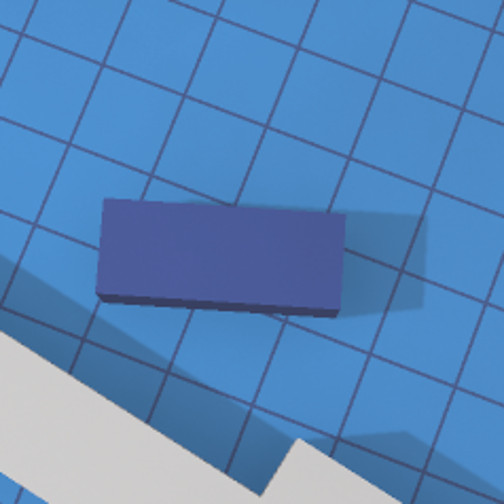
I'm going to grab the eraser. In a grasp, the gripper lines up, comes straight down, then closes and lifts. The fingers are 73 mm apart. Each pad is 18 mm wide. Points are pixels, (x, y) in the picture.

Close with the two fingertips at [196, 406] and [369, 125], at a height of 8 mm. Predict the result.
It's held firmly, and lifts cleanly.
